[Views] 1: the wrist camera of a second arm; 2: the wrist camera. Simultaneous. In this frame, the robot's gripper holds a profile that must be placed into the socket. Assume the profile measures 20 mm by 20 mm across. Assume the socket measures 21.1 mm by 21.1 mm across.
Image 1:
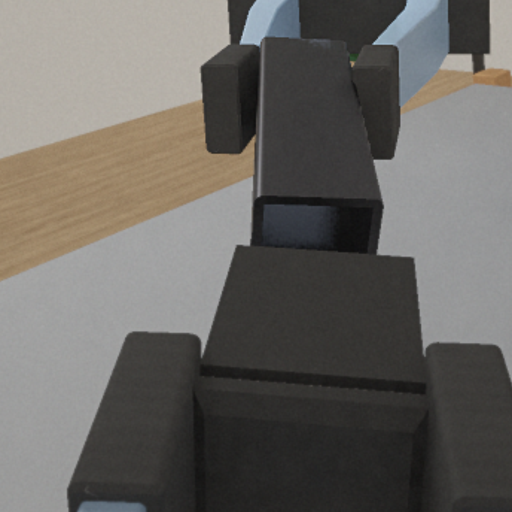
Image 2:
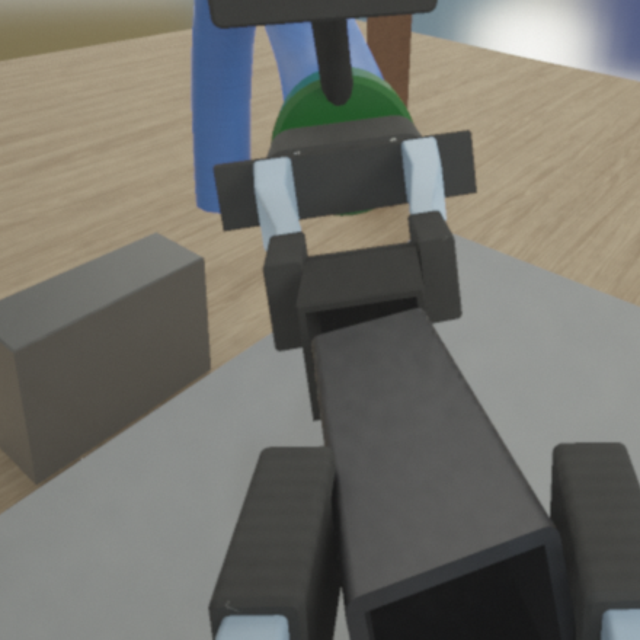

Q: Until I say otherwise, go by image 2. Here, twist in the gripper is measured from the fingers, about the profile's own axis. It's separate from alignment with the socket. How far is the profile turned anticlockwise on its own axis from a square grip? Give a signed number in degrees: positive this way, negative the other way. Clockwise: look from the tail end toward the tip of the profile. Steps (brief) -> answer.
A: Across its tip, its midline runs from (321, 393) to (434, 360)
Square in the fingers, that would run from (320, 383) to (435, 369)
So it's rolled about 10° anticlockwise
So: 10
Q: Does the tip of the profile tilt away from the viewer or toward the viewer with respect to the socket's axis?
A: Away
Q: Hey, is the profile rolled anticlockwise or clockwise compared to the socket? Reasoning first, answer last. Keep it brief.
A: Across its tip, its midline runs from (321, 393) to (434, 360)
Matched to the socket, that would run from (320, 390) to (434, 363)
So it's rolled about 3° anticlockwise
So: Anticlockwise
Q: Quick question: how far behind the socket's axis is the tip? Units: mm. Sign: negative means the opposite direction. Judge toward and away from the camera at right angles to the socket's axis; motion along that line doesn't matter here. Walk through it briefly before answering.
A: Image 2: tip at (379, 376), socket at (368, 355)
Image 1: tip at (314, 249), socket at (322, 323)
Let g be the gap along the axis, d the offset away from image 2's camera, and s the offset to the right in image 2
s ≈ 1.8 mm
In image 2 it looks 3.5 mm out along the axis: 0.5 g + 0.86 d - 0.01 s = 3.5
In image 1 it looks 10.2 mm out along the axis: 0.66 g - 0.74 d - 0.1 s = 10.2
Solving: g = 12.3 mm, d = -3.1 mm
So: -3.1
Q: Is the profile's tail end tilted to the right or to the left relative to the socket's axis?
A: Right
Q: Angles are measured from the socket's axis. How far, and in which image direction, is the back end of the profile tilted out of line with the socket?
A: 7° to the right
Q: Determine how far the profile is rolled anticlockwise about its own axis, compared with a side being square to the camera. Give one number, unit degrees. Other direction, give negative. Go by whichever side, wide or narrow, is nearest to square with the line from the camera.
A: -7
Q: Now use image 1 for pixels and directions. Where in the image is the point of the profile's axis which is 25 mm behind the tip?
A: (307, 156)
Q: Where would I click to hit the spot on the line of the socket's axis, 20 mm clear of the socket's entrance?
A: (330, 236)
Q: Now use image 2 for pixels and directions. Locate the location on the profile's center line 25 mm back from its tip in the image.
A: (406, 459)
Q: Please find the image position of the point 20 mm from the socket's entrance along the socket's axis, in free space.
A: (369, 422)
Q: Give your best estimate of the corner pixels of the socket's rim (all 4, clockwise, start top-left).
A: (305, 313), (416, 296), (428, 396), (320, 414)
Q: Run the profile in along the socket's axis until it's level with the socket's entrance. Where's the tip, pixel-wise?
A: (377, 340)
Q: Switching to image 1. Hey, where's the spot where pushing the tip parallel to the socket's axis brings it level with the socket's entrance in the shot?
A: (307, 305)
